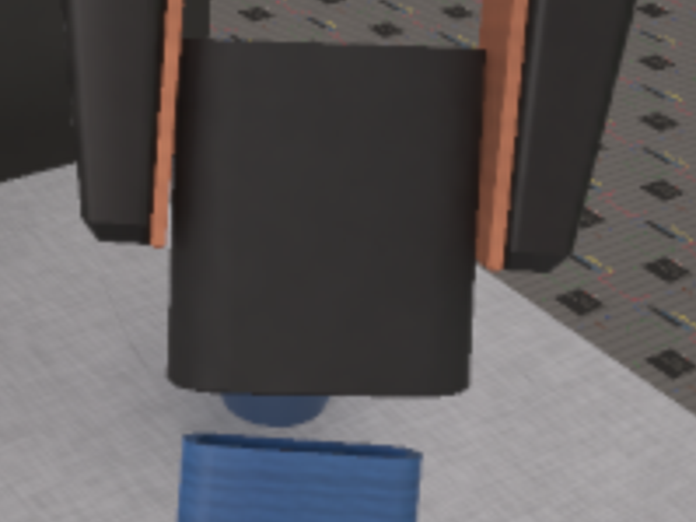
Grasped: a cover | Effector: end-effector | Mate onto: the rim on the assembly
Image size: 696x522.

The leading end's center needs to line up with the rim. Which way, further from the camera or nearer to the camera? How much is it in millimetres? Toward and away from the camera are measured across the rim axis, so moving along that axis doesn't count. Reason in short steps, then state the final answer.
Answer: Leading end at [318, 384], rim at [302, 445]
Gap along the axis ≈ 5.7 mm
Pushed straight on, it lands at [312, 453]
Its miss has a component of 7.2 px nearer to the camera
Scale that way ≈ 2.23 px/mm
Offset = 7.2 / 2.23 = 3.2 mm
Answer: 3.2 mm further
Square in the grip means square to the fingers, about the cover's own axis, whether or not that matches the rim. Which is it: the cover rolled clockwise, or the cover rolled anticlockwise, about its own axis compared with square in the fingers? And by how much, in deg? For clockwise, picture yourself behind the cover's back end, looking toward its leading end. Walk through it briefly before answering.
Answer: Across its leading end, its midline runs from [167, 381] to [466, 386]
Square in the fingers, that would run from [167, 379] to [468, 388]
So it's rolled about 4° anticlockwise
Answer: 4° anticlockwise
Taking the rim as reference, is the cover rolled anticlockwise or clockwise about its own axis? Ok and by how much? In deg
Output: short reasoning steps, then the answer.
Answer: Across its leading end, its midline runs from [167, 381] to [466, 386]
Matched to the rim, that would run from [167, 379] to [468, 388]
So it's rolled about 4° anticlockwise
Answer: 4° anticlockwise
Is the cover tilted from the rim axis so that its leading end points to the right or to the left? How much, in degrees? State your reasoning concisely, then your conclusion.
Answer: Leading end at [318, 384]
20 mm back along its center line: [327, 136]
If it were straight, that would be at [337, 136]
The difference has a component of 9.4 px to the left
At about 12.56 px/mm, that's 9.4 / 12.56 = 0.7 mm
Its back end leans asin(0.7 / 20) = 2° that way, so its leading end points to the right
Answer: 2° right
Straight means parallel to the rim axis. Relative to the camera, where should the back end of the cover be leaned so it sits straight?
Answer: Away from the camera
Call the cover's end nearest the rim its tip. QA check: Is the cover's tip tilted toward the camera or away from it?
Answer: The tip is tilted 2° away from the camera.
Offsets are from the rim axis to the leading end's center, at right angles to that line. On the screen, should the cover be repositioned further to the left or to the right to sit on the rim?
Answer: It should be repositioned further to the left.
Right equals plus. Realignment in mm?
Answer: -0.9 mm
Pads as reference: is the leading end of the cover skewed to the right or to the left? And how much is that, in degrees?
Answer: 2° right
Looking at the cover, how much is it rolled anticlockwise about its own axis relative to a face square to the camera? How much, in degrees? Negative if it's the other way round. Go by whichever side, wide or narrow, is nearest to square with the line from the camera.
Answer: 9
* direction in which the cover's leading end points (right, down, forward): [-0.03, 0.99, 0.11]
